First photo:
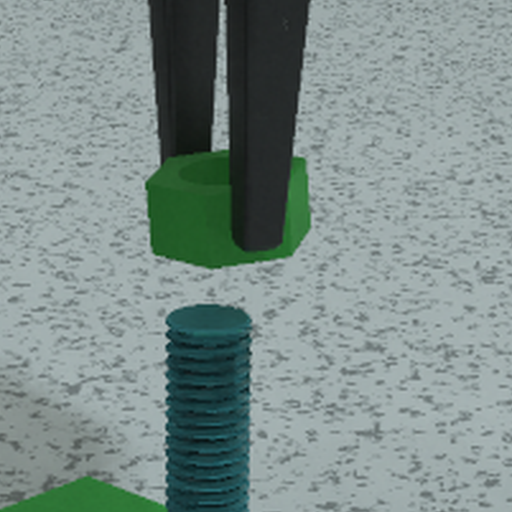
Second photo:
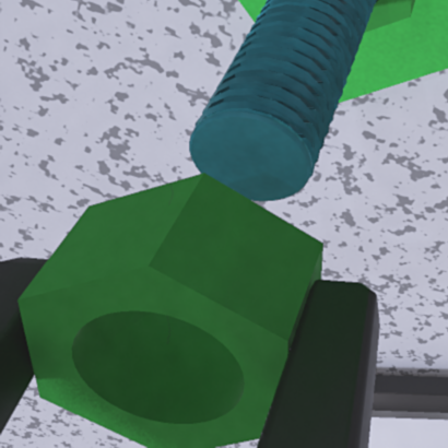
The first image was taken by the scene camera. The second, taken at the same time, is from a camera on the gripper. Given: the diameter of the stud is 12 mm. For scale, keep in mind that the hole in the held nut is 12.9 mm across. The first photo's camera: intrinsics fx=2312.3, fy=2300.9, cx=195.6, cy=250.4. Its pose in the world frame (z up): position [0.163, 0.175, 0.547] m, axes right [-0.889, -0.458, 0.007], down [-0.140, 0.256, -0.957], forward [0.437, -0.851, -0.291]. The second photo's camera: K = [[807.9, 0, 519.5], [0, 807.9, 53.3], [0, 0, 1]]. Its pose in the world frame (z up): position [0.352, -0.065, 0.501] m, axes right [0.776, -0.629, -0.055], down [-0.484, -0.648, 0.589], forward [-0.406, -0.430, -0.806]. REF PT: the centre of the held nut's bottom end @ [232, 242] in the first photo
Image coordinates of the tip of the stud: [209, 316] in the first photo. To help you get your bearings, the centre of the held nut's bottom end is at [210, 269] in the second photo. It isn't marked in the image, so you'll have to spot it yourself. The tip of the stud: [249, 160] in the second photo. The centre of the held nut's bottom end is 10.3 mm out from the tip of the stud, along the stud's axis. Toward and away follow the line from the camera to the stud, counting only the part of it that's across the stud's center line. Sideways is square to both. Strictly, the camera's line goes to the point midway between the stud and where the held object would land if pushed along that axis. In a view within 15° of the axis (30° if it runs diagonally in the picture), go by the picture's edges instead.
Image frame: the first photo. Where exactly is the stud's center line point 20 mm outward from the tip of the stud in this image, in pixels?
[210, 174]
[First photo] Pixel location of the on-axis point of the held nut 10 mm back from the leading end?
[226, 171]
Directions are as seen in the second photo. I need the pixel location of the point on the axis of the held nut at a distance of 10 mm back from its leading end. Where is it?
[159, 368]
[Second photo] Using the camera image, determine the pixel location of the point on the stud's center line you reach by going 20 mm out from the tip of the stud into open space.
[161, 349]
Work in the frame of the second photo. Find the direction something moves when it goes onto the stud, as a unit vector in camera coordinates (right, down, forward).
[0.06, -0.59, 0.81]
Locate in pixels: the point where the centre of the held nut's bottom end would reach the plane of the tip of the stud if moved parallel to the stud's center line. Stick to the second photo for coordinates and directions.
[249, 183]
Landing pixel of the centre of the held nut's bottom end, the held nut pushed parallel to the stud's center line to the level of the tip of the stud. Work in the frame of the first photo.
[231, 315]
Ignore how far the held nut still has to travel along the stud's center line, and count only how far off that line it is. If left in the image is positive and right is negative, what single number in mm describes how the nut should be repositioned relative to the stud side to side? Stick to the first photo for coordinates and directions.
+3 mm
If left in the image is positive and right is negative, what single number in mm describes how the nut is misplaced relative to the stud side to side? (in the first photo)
-3 mm
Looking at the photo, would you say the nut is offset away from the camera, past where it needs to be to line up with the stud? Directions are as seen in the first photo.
Yes
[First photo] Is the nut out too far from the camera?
Yes
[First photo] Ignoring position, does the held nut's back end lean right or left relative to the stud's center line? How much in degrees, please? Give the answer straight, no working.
4.9° left
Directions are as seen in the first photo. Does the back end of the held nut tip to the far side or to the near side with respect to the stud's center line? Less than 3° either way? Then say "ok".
ok
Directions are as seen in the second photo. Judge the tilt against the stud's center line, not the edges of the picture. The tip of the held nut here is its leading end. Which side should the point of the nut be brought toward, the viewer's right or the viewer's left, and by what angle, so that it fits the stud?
The viewer's left, 2.2°
